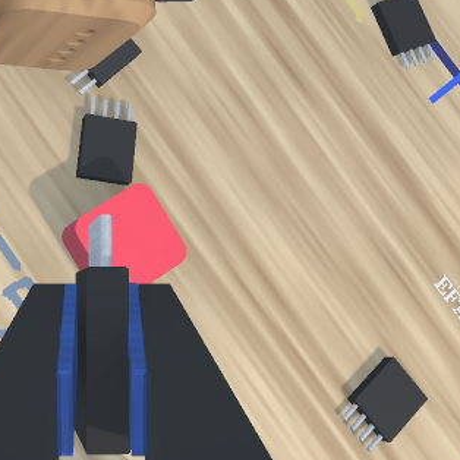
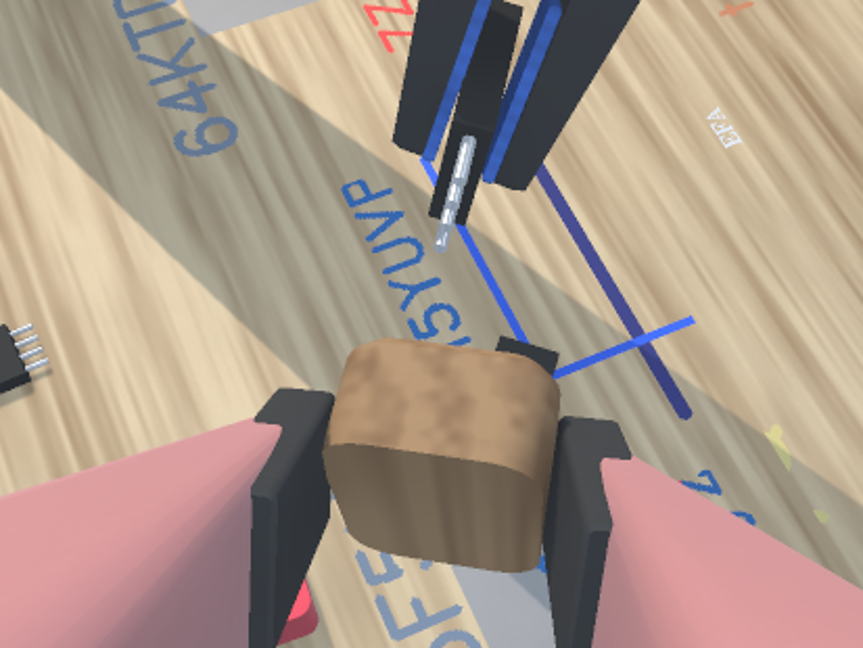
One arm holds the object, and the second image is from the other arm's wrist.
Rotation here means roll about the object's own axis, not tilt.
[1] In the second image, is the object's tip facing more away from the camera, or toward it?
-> toward

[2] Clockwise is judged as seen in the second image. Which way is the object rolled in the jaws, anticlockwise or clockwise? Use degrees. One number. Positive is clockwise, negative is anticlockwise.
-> -6

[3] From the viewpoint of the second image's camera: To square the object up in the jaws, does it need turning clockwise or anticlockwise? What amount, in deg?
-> 6° clockwise

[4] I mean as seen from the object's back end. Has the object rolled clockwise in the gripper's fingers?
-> yes
